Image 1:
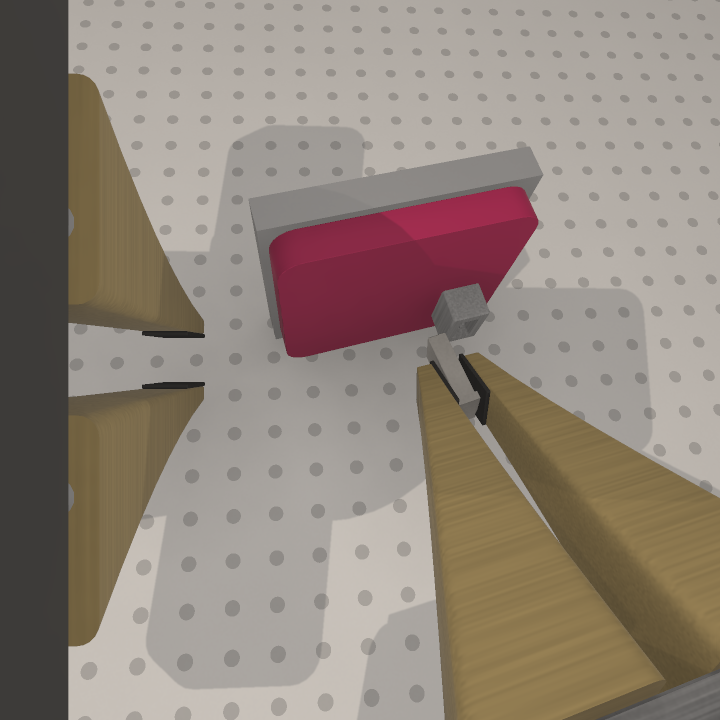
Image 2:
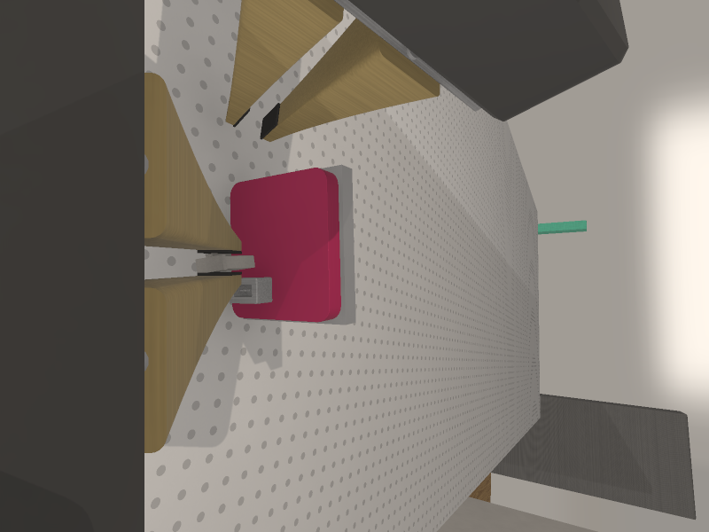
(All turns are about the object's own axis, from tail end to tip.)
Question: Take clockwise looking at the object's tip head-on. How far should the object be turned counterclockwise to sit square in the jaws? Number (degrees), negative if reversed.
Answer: 8

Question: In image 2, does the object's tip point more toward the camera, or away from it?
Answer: Away

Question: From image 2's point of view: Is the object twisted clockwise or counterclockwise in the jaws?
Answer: Counterclockwise

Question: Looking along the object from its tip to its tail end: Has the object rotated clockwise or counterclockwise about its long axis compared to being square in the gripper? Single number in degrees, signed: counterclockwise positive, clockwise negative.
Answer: -8
